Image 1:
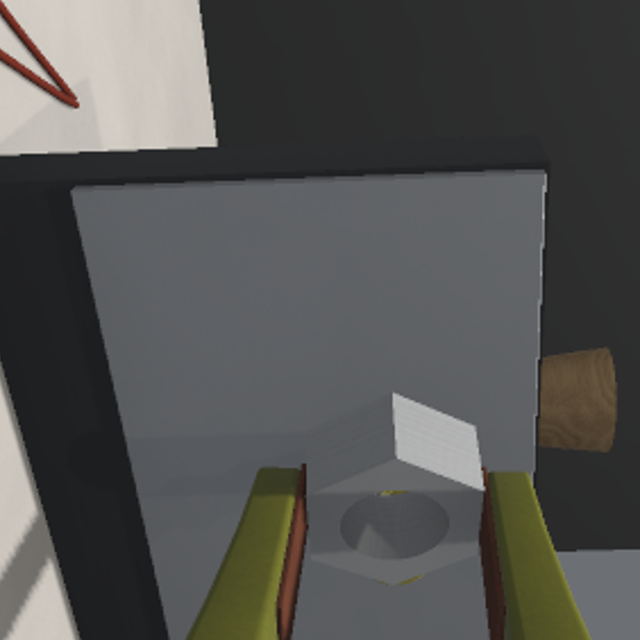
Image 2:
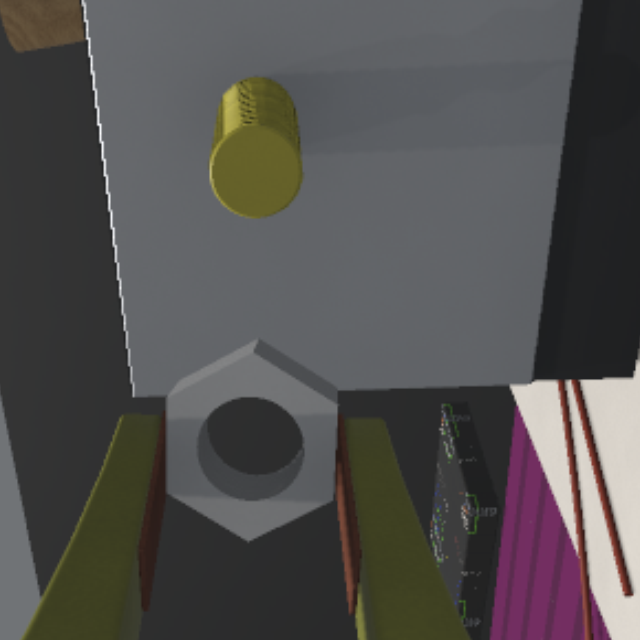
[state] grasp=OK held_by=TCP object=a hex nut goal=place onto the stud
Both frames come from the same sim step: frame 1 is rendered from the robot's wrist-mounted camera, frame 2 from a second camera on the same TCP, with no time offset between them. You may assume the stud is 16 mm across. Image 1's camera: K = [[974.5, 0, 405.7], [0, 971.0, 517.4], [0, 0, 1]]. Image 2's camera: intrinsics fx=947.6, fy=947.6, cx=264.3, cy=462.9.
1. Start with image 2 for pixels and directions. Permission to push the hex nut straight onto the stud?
No. Tilt the hex nut's back end 4° right and 17° to the far side, pivoting on its leading end. Move the hex nut 1 mm left and 35 mm to the near side. Then slide it straight on.
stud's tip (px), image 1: (394, 555)
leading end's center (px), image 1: (390, 460)
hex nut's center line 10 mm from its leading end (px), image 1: (393, 508)
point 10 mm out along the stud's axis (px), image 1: (394, 585)
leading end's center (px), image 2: (256, 427)
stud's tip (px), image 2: (255, 173)
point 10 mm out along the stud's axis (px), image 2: (255, 192)
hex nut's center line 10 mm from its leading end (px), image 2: (252, 443)
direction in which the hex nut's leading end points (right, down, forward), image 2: [0.06, -0.28, 0.96]
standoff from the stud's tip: 23 mm
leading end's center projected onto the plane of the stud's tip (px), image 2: (257, 363)
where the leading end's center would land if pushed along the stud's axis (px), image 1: (392, 395)

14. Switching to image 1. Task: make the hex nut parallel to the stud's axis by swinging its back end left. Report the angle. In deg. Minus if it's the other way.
+4

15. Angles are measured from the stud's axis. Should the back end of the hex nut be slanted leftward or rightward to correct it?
It should be slanted leftward.

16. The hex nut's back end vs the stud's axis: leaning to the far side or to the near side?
far side

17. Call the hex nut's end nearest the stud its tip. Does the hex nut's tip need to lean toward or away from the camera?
It needs to lean away from the camera.
